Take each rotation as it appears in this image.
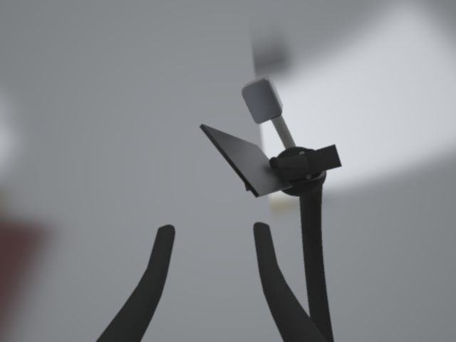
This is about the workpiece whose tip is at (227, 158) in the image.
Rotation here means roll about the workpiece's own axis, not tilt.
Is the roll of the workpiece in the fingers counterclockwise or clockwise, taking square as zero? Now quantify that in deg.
25 degrees counterclockwise
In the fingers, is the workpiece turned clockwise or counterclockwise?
counterclockwise
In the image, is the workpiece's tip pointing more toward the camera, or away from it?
toward
